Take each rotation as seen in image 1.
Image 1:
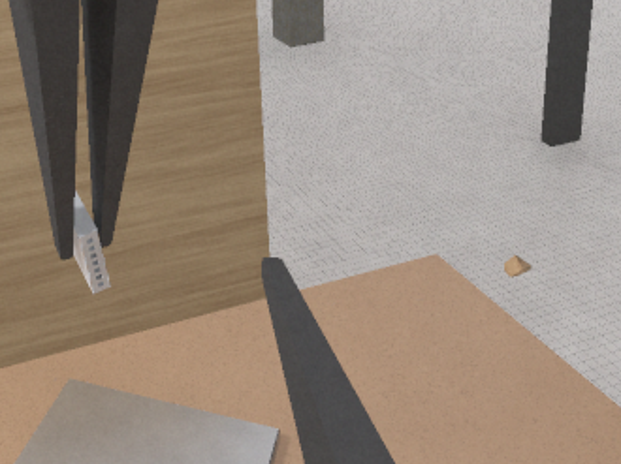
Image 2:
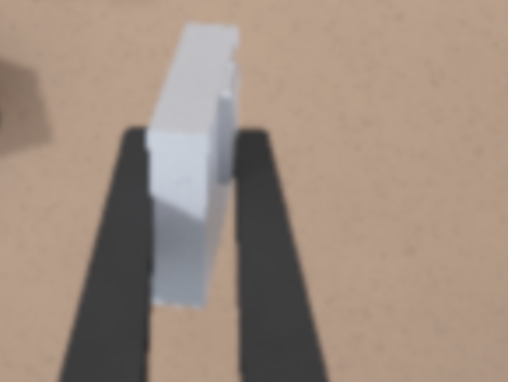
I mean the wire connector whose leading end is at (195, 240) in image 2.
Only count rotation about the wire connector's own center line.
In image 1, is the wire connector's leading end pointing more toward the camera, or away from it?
Toward
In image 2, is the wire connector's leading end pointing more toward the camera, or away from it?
Away
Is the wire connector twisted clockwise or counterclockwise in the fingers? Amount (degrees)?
Counterclockwise, 8 degrees
